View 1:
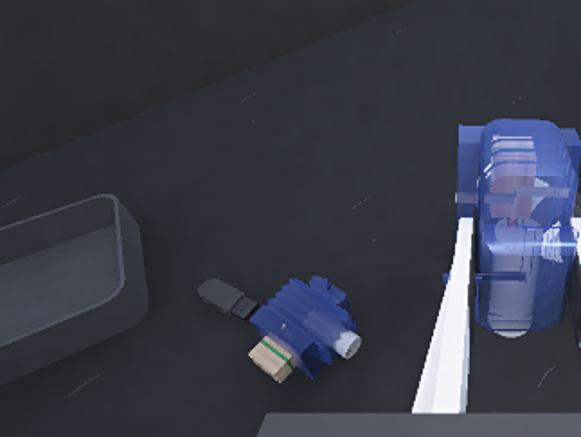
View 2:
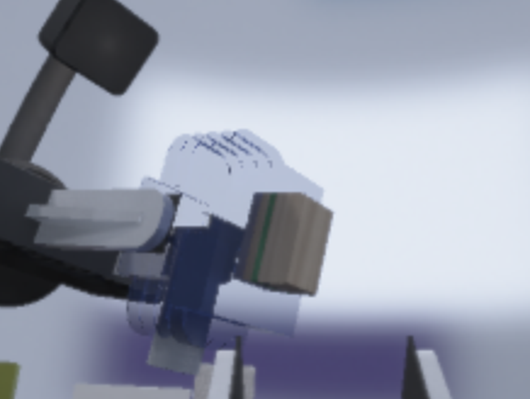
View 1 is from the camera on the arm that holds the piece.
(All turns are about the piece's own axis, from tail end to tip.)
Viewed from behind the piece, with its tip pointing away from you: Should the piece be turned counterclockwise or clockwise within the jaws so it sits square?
Counterclockwise
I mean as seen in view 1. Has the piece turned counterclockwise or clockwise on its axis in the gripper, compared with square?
Clockwise
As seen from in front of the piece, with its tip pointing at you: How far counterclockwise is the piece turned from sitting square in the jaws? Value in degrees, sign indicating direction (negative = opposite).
+3
